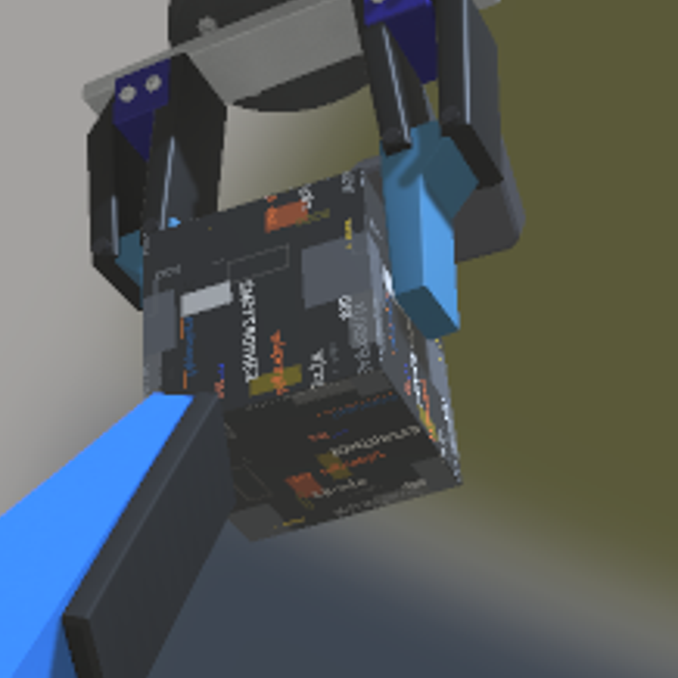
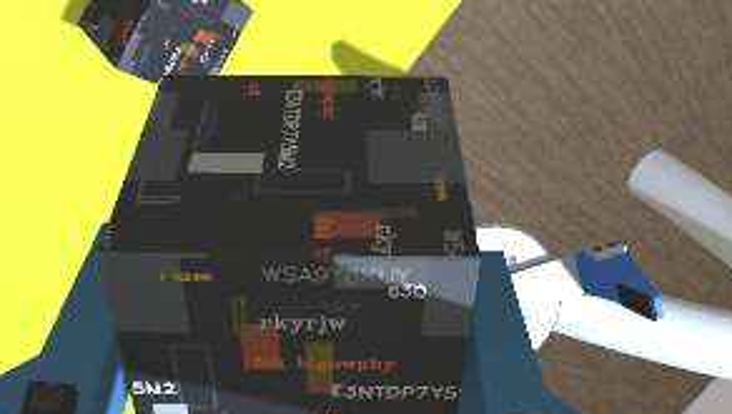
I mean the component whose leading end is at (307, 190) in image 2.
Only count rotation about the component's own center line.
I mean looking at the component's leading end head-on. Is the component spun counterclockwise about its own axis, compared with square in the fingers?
no
